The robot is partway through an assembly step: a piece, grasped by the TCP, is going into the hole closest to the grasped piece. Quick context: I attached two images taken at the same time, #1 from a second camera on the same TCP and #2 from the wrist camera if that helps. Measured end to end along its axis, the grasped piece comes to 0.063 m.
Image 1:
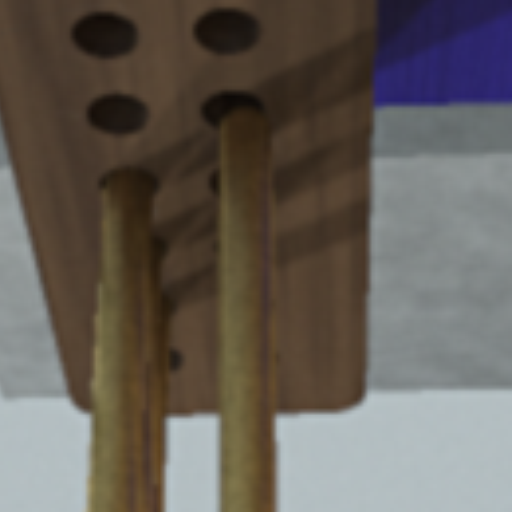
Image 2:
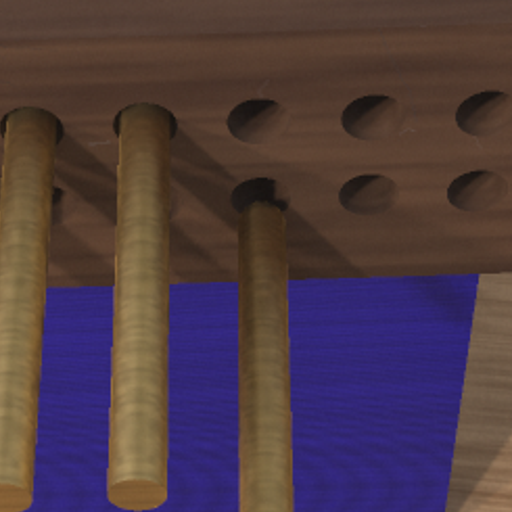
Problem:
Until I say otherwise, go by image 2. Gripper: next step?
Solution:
Move the piece 1.0 mm to the near side. Then guide it straight in.
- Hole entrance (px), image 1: (233, 111)
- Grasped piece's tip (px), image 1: (245, 112)
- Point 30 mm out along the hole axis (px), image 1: (230, 445)
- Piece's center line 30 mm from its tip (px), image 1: (247, 450)
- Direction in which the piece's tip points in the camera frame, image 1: [0.01, -0.83, 0.56]
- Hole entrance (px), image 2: (261, 198)
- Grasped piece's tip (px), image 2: (261, 207)
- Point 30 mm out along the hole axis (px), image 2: (272, 505)
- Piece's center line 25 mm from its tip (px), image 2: (265, 457)
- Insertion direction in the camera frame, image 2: [-0.02, -0.80, 0.60]
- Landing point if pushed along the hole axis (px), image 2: (261, 206)
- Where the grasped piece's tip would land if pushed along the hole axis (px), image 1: (245, 110)
